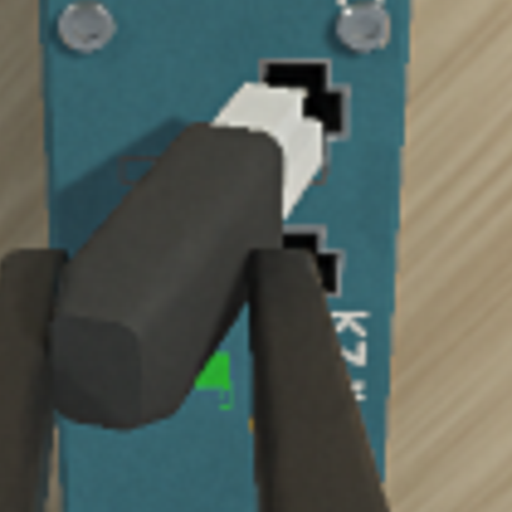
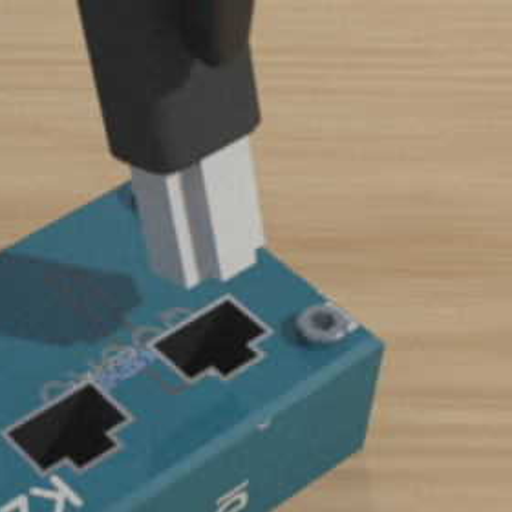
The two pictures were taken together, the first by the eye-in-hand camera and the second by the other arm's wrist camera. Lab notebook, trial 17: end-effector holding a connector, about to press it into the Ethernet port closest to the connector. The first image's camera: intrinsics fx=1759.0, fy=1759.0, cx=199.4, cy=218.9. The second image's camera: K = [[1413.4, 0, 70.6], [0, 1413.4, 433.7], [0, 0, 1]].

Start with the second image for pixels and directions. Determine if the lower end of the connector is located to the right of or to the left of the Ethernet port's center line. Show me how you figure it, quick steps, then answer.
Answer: Tip at (208, 259), Ethernet port at (209, 338)
Gap along the axis ≈ 10.0 mm
Pushed straight in, it lands at (204, 319)
Its miss has a component of 6.4 px left
Scale that way ≈ 8.38 px/mm
Offset = 6.4 / 8.38 = 0.8 mm
So: Left
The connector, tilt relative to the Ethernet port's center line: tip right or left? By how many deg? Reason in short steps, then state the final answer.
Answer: Tip at (208, 259)
30 mm back along its center line: (161, 8)
If it were straight, that would be at (222, 39)
The difference has a component of 64.5 px left
At about 9.95 px/mm, that's 64.5 / 9.95 = 6.5 mm
Its back end leans asin(6.5 / 30) = 13° that way, so its tip points right
So: Right, 13°
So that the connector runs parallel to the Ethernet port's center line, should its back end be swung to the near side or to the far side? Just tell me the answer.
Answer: Near side
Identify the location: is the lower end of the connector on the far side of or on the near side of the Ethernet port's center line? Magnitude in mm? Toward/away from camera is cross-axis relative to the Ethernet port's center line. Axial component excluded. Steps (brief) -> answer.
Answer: The second image: tip at (208, 259), Ethernet port at (209, 338)
The first image: tip at (273, 135), Ethernet port at (294, 112)
Let g be the gap along the axis, d the offset away from the second image's camera, and s the offset to the right in the second image
s ≈ -0.8 mm
In the second image it looks 9.0 mm out along the axis: 0.68 g + 0.73 d = 9.0
In the first image it looks 2.3 mm out along the axis: 0.4 g - 0.72 d - 0.57 s = 2.3
Solving: g = 10.0 mm, d = 3.0 mm
So: Far side, 3.0 mm
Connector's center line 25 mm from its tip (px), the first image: (201, 232)
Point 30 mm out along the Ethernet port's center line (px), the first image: (308, 232)
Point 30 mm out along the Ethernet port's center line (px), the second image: (223, 139)
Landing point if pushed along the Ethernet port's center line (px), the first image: (270, 99)
